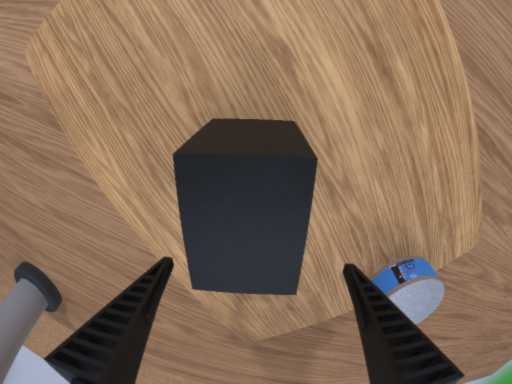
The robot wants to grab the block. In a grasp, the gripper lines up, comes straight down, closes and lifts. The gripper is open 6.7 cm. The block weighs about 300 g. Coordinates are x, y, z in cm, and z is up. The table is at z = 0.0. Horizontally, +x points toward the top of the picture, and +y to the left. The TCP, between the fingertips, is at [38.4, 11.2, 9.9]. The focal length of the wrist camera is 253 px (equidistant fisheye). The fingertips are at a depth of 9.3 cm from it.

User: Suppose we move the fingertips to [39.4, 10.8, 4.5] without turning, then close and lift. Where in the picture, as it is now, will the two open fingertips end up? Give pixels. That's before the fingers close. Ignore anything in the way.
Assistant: [206, 181] and [327, 185]

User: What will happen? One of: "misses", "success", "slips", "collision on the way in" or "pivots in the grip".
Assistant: collision on the way in
